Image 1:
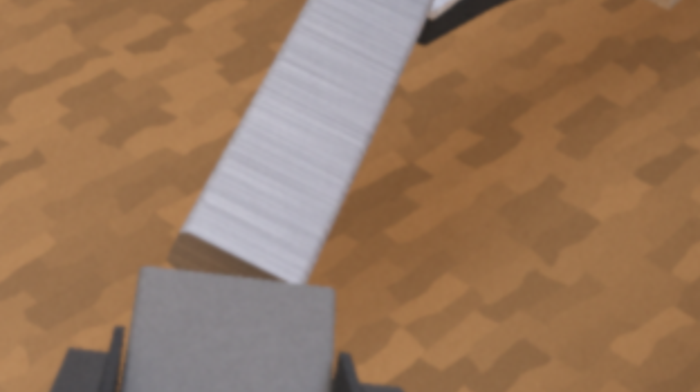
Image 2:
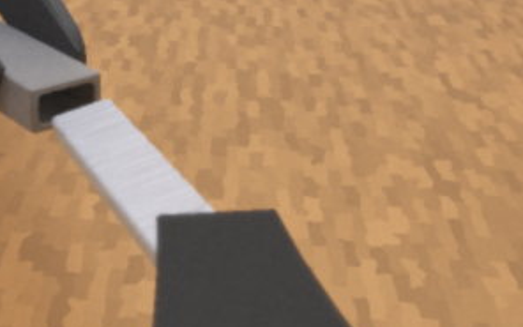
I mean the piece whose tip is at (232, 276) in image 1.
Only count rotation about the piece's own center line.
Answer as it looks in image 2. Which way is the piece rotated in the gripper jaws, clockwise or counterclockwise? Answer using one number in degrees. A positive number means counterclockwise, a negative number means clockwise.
9.8
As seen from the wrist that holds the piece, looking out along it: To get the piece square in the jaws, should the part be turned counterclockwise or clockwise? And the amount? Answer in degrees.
clockwise, 9.8°
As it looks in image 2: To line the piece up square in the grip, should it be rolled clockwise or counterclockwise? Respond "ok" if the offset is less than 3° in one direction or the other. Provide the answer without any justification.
clockwise
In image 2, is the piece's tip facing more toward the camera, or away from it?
away
